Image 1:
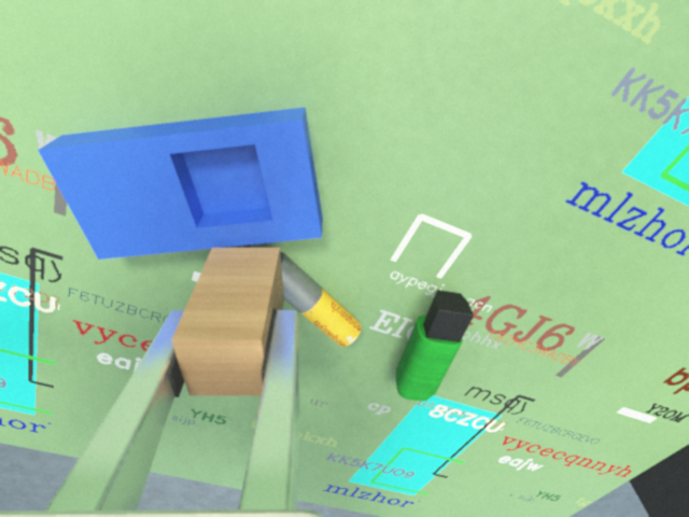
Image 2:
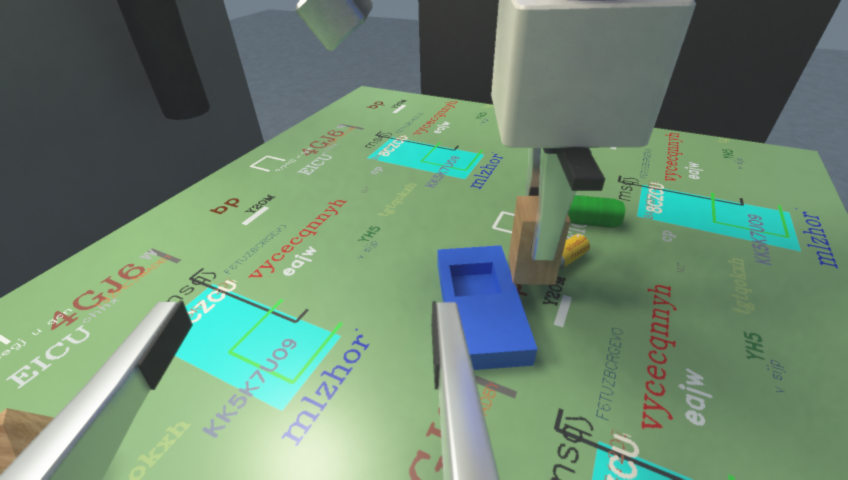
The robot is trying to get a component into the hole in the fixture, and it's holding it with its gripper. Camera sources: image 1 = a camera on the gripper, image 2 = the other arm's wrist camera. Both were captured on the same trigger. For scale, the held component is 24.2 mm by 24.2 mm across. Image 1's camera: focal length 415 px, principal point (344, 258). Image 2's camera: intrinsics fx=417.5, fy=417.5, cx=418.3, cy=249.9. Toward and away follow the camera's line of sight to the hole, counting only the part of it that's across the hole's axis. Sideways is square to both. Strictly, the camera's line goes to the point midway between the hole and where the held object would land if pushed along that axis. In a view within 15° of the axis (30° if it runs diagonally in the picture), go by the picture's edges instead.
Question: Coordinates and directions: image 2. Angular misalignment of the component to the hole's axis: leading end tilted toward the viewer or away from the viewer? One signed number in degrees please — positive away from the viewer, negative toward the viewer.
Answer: 0
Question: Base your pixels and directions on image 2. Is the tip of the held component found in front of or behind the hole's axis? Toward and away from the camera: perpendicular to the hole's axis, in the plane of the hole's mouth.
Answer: Behind
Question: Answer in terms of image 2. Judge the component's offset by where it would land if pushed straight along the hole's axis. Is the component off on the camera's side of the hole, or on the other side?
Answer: the other side
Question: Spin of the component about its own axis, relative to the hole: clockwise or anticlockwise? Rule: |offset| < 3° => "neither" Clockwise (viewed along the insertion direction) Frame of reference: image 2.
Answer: Clockwise
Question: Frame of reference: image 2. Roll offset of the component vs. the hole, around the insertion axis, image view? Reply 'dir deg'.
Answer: cw 7
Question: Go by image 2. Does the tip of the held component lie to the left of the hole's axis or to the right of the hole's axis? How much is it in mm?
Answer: Right, 32.4 mm
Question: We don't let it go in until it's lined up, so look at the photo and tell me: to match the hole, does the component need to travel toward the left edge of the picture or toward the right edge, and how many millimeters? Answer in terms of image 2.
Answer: Toward the left edge, 32.4 mm
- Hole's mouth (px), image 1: (223, 188)
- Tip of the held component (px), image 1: (249, 274)
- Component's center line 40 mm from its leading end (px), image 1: (226, 356)
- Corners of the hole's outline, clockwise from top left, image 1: (169, 153), (255, 144), (273, 220), (196, 228)
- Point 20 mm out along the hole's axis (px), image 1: (208, 218)
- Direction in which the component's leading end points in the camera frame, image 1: [-0.01, -0.58, 0.82]
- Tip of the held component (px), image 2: (530, 270)
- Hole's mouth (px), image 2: (474, 278)
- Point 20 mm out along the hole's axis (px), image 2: (476, 253)
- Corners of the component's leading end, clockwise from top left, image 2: (508, 256), (547, 257), (555, 284), (512, 283)
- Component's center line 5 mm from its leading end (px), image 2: (532, 264)
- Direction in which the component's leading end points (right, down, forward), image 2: [0.03, 0.77, 0.64]
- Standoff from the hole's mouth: 2.8 mm
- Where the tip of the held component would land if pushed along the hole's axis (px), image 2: (530, 273)
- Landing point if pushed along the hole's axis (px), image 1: (251, 270)
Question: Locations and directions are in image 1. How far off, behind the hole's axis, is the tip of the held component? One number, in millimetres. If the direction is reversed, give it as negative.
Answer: +28.9
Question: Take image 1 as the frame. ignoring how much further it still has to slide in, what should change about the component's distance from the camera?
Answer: make it closer
